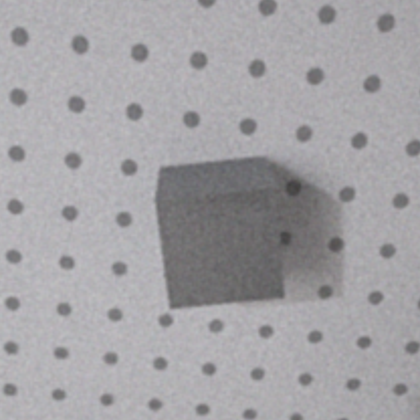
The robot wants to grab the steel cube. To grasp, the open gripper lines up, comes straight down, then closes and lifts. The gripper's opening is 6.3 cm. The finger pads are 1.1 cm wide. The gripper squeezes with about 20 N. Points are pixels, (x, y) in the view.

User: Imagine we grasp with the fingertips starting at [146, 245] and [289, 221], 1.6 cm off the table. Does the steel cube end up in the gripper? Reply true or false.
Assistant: true
